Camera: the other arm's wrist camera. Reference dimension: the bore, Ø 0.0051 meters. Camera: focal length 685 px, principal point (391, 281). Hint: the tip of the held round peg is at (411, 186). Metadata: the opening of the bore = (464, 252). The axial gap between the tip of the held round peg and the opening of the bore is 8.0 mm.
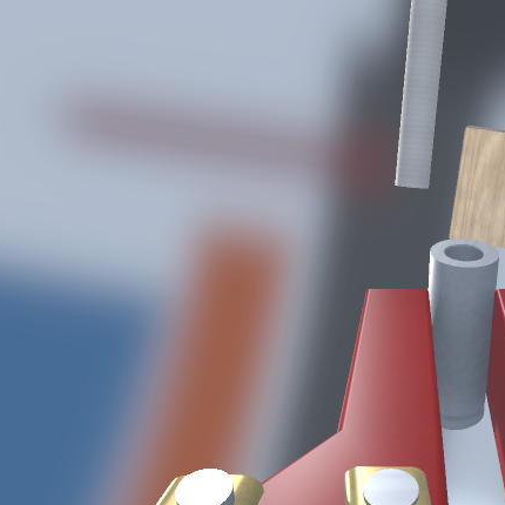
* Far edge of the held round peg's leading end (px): (412, 185)
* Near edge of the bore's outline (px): (464, 260)
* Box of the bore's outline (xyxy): [445, 244, 483, 260]
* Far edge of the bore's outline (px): (464, 244)
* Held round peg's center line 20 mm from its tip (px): (427, 24)
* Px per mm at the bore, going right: 7.7
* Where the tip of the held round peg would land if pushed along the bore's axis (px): (409, 243)

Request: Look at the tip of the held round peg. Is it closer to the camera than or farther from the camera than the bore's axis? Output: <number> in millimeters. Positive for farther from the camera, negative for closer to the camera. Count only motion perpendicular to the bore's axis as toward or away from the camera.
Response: 2.0

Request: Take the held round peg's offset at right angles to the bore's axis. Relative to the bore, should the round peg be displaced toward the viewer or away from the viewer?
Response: Toward the viewer

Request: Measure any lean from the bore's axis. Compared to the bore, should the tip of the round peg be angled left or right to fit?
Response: Right.

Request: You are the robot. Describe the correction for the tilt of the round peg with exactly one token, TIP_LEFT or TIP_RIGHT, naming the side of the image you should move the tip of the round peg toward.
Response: TIP_RIGHT

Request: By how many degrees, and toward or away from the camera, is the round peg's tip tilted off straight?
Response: 16 degrees, toward the camera.

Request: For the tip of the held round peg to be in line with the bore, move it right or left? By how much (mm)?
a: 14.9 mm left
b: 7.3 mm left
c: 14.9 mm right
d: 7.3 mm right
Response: d
